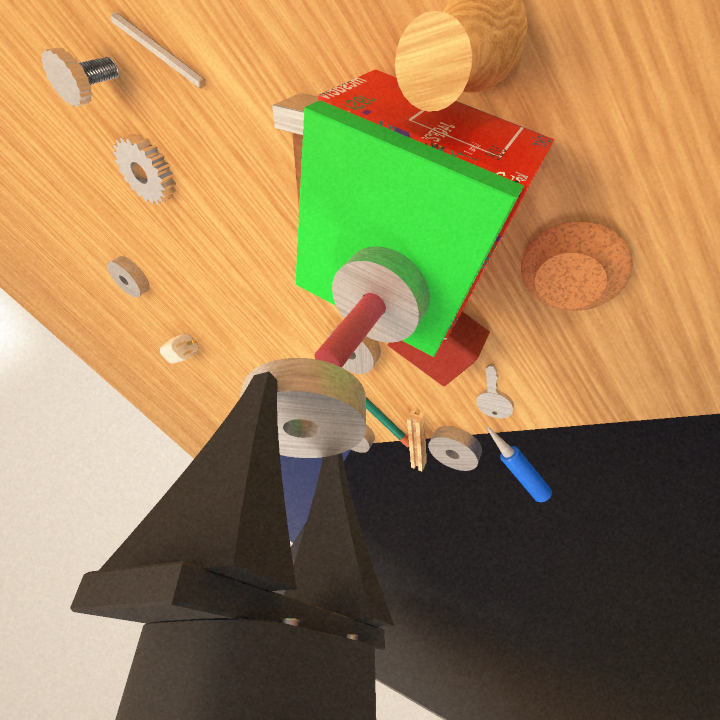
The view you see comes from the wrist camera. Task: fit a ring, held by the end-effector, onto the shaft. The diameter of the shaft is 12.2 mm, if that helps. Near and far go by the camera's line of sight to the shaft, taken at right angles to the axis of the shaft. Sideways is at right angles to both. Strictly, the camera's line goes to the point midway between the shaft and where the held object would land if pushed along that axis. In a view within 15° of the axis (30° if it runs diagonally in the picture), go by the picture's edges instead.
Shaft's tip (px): (327, 361)
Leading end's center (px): (304, 396)
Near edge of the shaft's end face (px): (332, 355)

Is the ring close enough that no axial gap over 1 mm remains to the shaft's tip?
No
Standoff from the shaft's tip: 19.4 mm
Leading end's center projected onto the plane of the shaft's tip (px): (332, 362)
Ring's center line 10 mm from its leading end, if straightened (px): (289, 416)
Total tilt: 28°
